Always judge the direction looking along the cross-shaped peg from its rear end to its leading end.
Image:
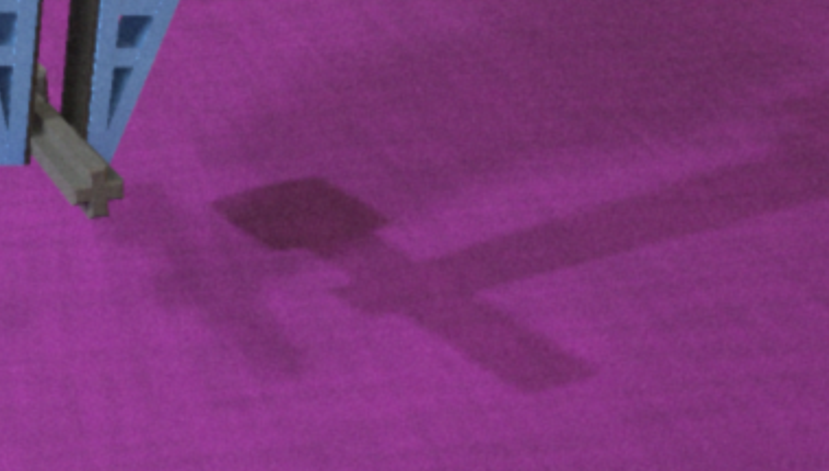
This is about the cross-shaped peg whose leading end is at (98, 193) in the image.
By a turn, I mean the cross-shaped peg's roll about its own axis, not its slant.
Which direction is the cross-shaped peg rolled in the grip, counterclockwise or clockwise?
clockwise
